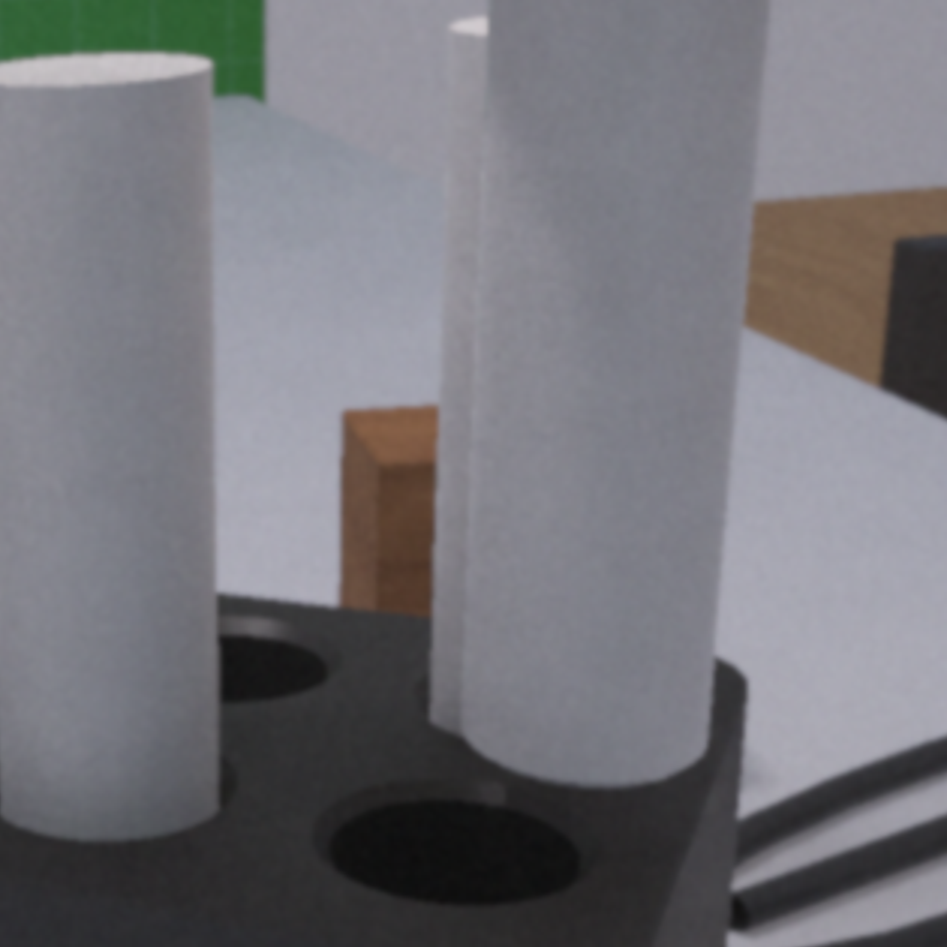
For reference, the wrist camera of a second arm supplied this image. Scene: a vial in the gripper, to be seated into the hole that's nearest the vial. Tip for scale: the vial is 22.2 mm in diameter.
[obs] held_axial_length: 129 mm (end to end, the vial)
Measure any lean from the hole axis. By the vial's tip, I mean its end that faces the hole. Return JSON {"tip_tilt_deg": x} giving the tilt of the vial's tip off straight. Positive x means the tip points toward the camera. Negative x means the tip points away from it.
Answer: {"tip_tilt_deg": -2}
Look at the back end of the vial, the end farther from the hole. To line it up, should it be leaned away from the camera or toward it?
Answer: Away
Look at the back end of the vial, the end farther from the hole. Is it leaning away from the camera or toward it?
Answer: Toward it
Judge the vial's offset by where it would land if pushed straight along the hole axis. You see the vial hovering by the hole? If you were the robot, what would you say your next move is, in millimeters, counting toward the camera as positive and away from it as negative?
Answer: +7.3 mm
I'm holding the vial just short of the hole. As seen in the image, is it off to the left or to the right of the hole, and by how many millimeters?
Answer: To the right, 11.2 mm
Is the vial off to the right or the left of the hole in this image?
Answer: The right
